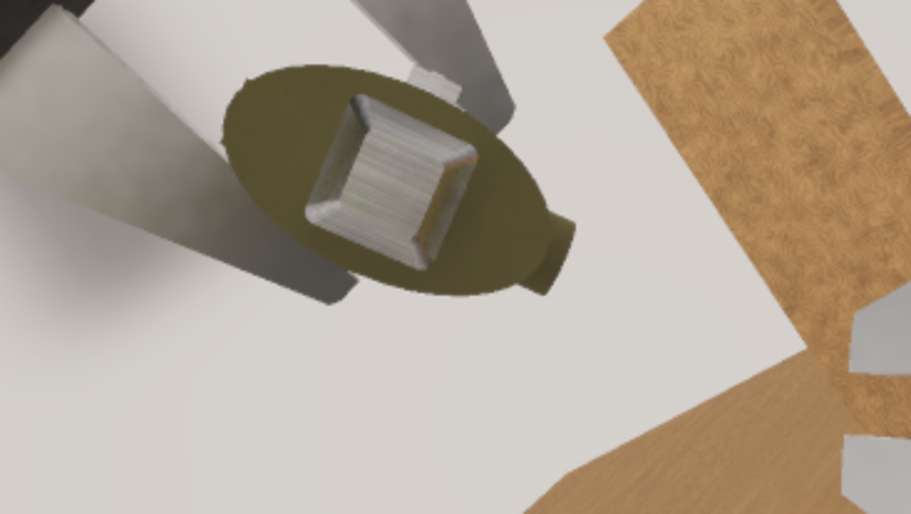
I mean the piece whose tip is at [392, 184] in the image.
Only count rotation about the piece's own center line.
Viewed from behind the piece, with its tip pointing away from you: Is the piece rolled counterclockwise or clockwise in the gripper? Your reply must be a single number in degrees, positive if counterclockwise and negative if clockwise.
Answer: -20
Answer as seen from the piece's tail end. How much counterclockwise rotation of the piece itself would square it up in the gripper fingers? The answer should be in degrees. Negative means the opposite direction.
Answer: +20
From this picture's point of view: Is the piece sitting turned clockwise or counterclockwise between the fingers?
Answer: Counterclockwise
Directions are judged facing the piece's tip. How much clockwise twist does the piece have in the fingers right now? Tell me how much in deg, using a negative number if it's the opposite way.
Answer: -20
